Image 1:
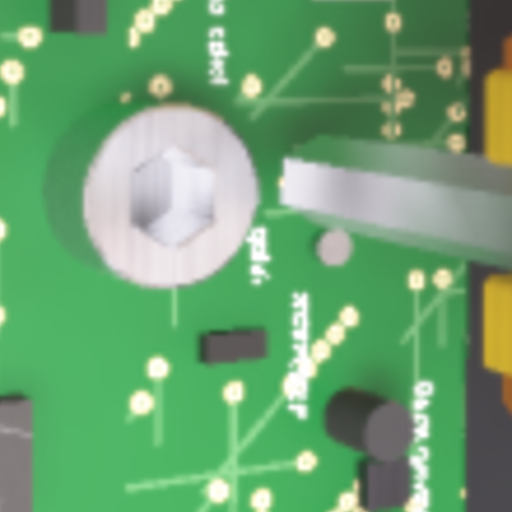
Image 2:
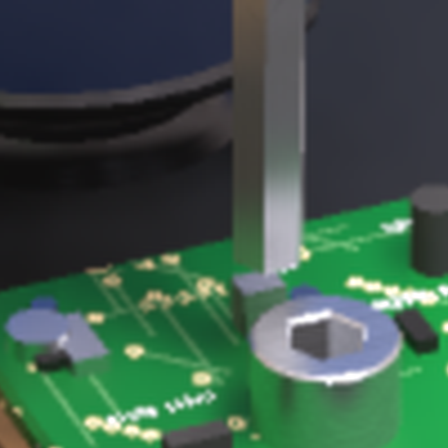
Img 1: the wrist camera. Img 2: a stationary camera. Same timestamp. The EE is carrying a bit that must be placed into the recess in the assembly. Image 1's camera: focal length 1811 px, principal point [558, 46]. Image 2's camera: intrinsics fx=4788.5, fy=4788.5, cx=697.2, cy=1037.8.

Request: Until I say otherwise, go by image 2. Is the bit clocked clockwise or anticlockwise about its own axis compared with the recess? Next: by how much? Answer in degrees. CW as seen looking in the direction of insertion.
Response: 0°
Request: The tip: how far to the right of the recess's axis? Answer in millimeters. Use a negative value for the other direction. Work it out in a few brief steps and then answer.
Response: Tip at [267, 255], recess at [325, 335]
Gap along the axis ≈ 3.3 mm
Pushed straight in, it lands at [267, 280]
Its miss has a component of 57.6 px to the left
Scale that way ≈ 8.91 px/mm
Offset = 57.6 / 8.91 = 6.5 mm
Final answer: -6.5
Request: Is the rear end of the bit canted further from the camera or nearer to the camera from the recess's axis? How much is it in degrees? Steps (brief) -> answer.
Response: Tip at [267, 255]
30 mm back along its center line: [269, 30]
If it were straight, that would be at [265, 20]
The difference has a component of 8.8 px nearer to the camera
At about 4.7 px/mm, that's 8.8 / 4.7 = 1.9 mm
Its rear end leans asin(1.9 / 30) = 4° that way, so its tip points further from the camera
Final answer: Nearer, 4°
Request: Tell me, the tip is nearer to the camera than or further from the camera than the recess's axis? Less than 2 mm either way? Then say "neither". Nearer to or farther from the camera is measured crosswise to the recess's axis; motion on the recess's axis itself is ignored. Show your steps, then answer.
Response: Image 2: tip at [267, 255], recess at [325, 335]
Image 1: tip at [316, 179], recess at [175, 197]
Let g be the gap along the axis, d the offset away from image 2's camera, and s the offset to the right in image 2
s ≈ -6.5 mm
In image 2 it looks 8.9 mm out along the axis: 0.83 g + 0.55 d = 8.9
In image 1 it looks 12.4 mm out along the axis: 0.4 g + 0.9 d - 0.15 s = 12.4
Solving: g = 3.3 mm, d = 11.2 mm
Final answer: Further
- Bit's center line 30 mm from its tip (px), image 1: [468, 206]
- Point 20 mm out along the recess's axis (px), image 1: [271, 219]
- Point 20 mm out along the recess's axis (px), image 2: [325, 181]
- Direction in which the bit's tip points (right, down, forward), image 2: [-0.07, 0.70, 0.71]
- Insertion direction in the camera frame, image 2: [-0.05, 0.74, 0.67]
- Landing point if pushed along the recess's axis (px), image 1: [301, 176]
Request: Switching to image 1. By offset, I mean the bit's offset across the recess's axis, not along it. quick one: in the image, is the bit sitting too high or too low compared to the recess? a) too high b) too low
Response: a
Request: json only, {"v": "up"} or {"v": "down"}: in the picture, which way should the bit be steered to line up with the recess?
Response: {"v": "down"}
